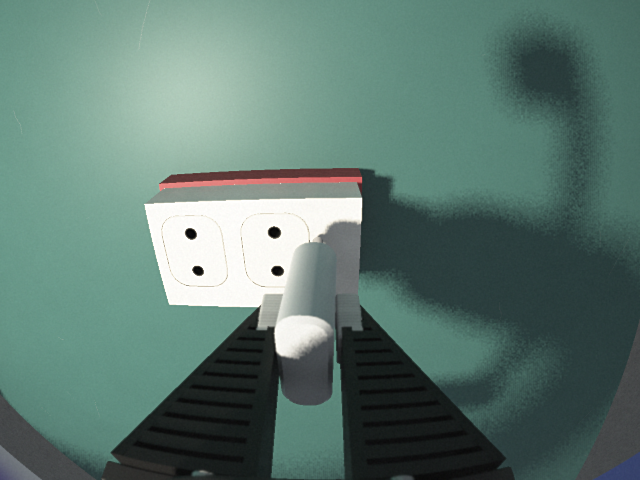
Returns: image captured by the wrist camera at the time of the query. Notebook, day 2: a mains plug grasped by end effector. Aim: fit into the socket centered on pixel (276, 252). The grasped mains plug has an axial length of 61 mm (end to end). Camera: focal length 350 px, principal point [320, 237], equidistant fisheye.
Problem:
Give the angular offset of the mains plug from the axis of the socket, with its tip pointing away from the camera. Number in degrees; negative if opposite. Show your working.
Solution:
If it were straight, the mains plug would be seen about 30° from end-on
It's seen about 32° from end-on
Its back end leans 32 - 30 = 2° farther from the camera, so its tip points closer to the camera
So: -2
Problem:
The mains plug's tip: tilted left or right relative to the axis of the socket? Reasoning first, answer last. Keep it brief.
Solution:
Tip at [317, 260]
50 mm back along its center line: [308, 344]
If it were straight, that would be at [316, 340]
The difference has a component of 8.0 px left
At about 3.23 px/mm, that's 8.0 / 3.23 = 2.5 mm
Its back end leans asin(2.5 / 50) = 3° that way, so its tip points right
So: right
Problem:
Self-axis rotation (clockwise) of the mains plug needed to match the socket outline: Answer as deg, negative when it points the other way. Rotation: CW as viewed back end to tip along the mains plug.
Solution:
-1
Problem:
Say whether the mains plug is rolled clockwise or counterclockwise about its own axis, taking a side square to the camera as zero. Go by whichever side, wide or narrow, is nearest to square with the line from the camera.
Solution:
counterclockwise
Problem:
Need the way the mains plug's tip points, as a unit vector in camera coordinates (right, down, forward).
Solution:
[0.06, -0.47, 0.88]
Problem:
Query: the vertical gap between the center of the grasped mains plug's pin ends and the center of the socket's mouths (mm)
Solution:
2.8 mm
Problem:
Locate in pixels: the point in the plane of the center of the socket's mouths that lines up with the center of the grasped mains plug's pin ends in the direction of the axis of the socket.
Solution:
[318, 257]
